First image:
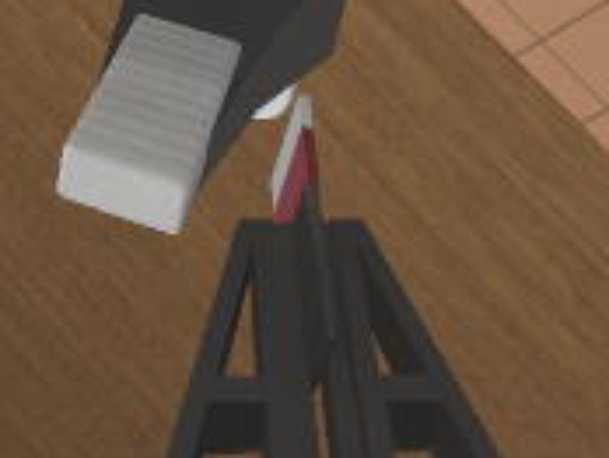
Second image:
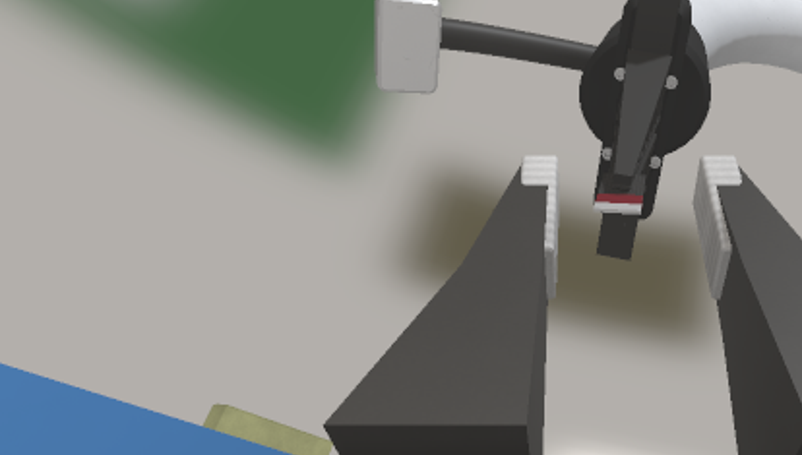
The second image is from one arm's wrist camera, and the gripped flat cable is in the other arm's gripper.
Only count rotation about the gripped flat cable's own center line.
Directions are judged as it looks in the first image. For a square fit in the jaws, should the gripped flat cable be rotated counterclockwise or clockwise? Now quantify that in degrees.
counterclockwise, 8 deg

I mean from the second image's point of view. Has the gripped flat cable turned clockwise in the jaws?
no

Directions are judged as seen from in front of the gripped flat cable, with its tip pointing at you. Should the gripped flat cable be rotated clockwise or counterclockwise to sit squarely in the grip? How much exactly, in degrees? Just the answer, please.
clockwise, 8 deg

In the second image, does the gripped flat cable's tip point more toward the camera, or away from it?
toward

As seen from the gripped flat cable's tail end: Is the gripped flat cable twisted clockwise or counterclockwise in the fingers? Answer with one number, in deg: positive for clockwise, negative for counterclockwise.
8

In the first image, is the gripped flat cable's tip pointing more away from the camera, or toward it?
away
